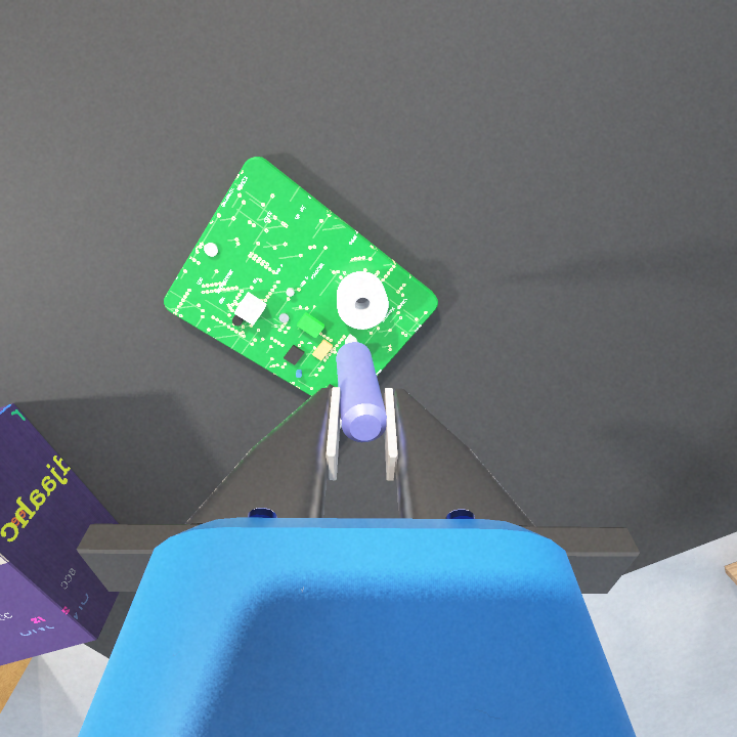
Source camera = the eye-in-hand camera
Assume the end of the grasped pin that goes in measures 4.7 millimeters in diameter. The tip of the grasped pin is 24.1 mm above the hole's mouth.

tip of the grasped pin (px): x=350, y=335
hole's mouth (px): x=363, y=306
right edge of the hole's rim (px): x=371, y=304
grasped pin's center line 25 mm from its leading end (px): x=354, y=363
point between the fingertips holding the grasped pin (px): x=362, y=400
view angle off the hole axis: 20.6 degrees
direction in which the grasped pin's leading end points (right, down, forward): [-0.10, -0.45, 0.89]
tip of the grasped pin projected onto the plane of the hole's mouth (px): x=347, y=312

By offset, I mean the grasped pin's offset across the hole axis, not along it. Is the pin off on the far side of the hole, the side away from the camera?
Yes

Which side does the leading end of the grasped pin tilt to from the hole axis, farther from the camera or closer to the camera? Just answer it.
farther

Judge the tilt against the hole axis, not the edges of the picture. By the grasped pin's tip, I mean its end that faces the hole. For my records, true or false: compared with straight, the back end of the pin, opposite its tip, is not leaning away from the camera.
True

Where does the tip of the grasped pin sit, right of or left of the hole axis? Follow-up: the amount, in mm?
6.9 mm left

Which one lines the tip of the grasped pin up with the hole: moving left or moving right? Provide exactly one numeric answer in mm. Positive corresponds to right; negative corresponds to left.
+6.9

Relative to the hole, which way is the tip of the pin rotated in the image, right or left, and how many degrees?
Left, 1.6 degrees

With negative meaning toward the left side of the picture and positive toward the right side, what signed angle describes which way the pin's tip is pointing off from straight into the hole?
-1.6°
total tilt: 2.4 degrees
